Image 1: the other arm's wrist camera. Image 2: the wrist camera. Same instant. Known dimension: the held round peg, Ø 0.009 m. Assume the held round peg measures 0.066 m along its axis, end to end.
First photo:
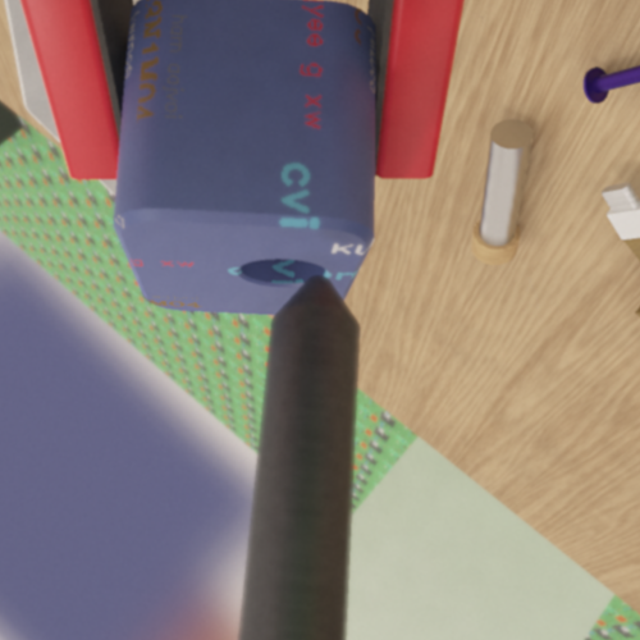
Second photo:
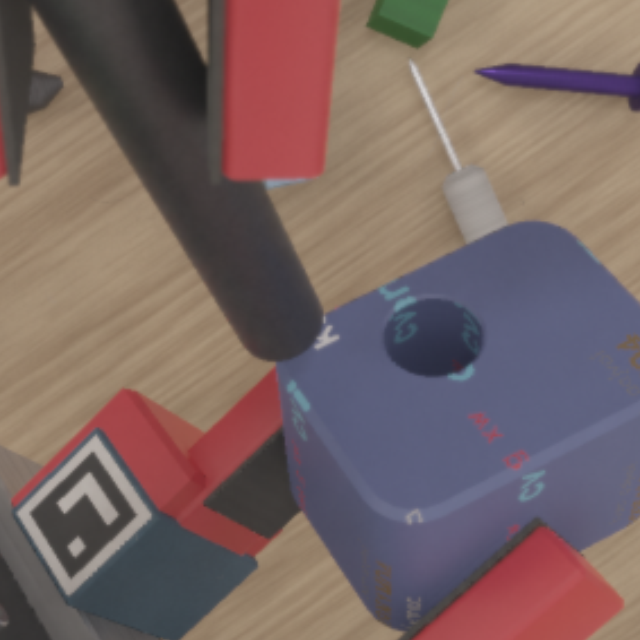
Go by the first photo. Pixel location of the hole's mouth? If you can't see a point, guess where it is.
(283, 273)
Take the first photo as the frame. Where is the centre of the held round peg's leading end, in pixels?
(319, 281)
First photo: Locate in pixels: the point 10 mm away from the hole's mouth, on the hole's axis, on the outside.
(280, 352)
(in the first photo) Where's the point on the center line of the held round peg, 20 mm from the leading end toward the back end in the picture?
(305, 467)
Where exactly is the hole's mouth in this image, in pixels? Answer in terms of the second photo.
(433, 334)
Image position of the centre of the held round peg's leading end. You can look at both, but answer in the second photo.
(293, 345)
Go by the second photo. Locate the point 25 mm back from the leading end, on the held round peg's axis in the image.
(225, 222)
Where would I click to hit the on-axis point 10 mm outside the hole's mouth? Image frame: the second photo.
(435, 275)
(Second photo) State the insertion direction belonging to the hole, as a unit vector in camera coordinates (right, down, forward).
[0.15, 0.55, 0.82]
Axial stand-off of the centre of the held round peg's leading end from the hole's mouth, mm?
5.5 mm
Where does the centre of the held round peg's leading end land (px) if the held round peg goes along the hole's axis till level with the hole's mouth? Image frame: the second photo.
(296, 375)
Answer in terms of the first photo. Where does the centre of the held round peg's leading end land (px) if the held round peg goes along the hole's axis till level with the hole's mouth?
(320, 231)
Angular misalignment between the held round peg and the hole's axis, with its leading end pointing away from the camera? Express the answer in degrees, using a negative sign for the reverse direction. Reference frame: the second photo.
10
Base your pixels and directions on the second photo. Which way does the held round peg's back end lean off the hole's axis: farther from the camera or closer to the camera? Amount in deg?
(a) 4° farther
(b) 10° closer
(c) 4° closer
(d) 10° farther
b
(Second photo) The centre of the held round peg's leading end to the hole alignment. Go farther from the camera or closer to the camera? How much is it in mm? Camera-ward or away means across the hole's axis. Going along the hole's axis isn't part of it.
4.8 mm farther
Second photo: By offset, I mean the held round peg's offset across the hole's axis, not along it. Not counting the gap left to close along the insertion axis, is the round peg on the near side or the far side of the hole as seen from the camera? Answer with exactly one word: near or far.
near
